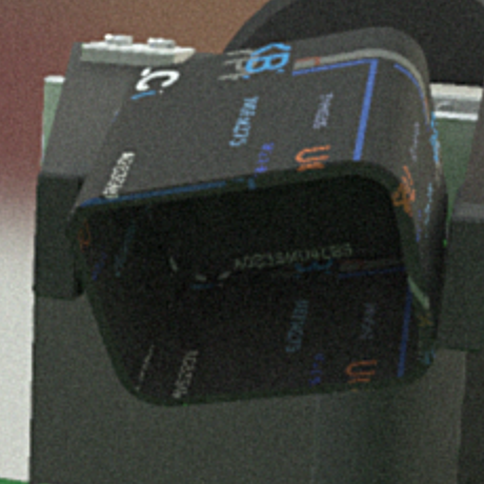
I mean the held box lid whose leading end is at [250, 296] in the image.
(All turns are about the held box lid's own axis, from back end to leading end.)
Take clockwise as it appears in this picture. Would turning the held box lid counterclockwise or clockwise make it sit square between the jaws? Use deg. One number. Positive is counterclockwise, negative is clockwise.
-14
